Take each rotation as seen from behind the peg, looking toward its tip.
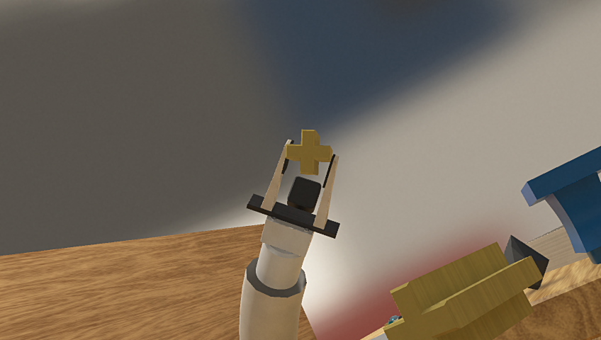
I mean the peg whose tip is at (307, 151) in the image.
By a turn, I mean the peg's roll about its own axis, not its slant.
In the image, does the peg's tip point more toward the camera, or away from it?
toward

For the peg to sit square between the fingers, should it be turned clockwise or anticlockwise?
anticlockwise
